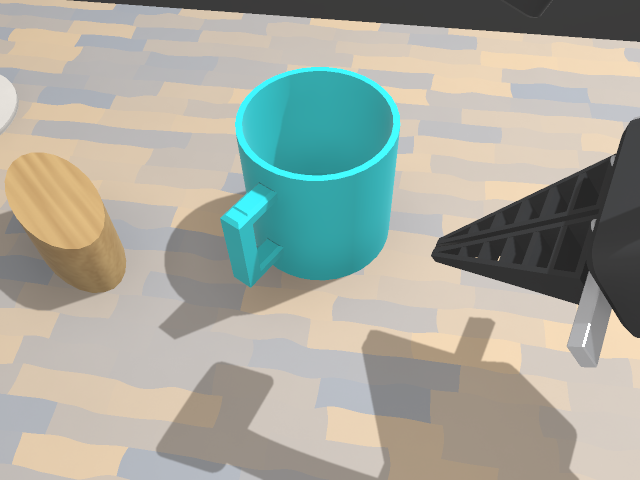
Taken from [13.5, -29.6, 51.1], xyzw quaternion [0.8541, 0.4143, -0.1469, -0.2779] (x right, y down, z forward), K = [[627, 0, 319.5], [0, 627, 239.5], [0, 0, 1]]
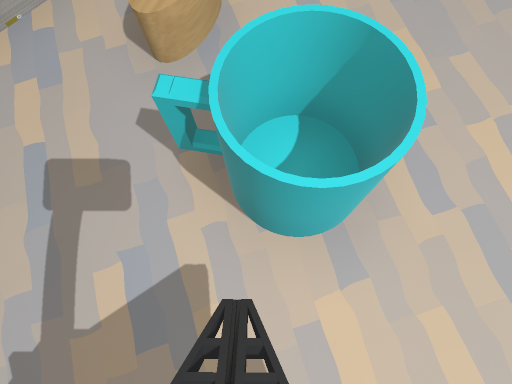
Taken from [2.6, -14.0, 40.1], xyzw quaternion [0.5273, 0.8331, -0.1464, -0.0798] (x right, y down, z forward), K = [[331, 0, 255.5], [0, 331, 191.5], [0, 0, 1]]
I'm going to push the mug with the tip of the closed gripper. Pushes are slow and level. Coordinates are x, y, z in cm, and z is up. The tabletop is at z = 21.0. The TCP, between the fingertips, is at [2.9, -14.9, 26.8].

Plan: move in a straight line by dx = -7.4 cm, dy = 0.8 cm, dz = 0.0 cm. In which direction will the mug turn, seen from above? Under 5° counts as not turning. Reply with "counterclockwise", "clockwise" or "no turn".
counterclockwise

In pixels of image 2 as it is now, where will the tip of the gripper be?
[328, 153]

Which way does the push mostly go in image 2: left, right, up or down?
up

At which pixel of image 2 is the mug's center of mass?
[290, 143]
